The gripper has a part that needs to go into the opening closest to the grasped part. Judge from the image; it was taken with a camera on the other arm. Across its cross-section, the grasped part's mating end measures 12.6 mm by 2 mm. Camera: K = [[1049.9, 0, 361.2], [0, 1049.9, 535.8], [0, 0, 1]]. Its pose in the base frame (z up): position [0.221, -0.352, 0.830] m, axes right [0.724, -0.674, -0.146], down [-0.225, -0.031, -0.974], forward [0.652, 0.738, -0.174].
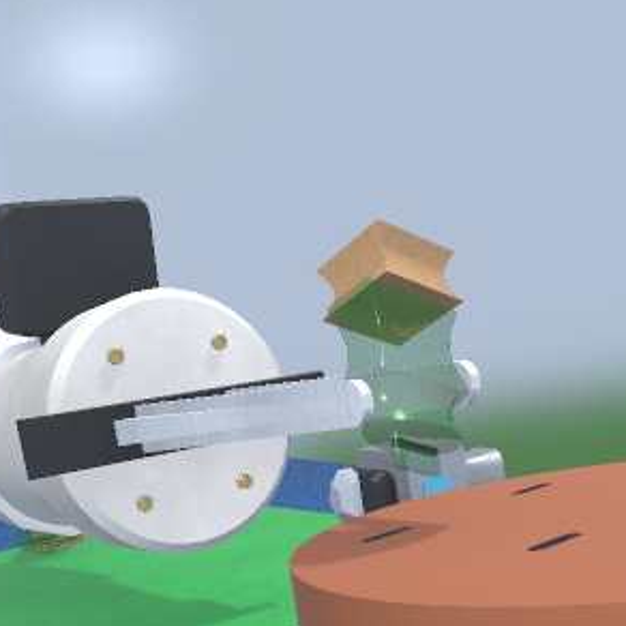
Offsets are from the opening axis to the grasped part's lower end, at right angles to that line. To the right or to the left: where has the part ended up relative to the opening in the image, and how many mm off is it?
To the right, 8.5 mm
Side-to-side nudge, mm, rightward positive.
-8.5 mm
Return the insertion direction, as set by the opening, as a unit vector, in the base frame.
[0.00, 0.00, -1.00]
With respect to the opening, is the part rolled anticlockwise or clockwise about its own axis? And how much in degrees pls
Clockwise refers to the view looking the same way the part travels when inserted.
Anticlockwise, 1.4°
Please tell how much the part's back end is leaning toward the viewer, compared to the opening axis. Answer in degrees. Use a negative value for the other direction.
-30.1
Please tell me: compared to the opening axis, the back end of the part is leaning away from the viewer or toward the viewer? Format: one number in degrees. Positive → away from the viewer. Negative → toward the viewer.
+30.1
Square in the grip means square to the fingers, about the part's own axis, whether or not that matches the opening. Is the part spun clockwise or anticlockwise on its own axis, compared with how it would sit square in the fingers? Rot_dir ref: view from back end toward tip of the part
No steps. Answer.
Anticlockwise
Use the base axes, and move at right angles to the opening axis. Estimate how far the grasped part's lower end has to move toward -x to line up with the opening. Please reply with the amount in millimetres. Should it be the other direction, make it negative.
+1.1
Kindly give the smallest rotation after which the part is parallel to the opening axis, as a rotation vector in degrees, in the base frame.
[22, -20, 0]
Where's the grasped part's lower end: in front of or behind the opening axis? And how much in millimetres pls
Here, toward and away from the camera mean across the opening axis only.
Unclear from this view: probably between 10.0 mm in front and 2.0 mm behind. I'd look again from closer, or from another side.
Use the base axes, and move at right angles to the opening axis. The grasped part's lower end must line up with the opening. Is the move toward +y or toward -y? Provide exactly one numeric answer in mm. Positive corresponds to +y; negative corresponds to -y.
+11.1
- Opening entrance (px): [387, 534]
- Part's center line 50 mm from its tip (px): [385, 267]
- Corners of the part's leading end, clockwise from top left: [394, 468], [401, 464], [442, 474], [435, 477]
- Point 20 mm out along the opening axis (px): [373, 442]
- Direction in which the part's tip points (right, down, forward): [0.13, 0.93, -0.34]
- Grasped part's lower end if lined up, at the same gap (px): [378, 473]
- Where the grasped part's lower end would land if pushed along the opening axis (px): [427, 534]
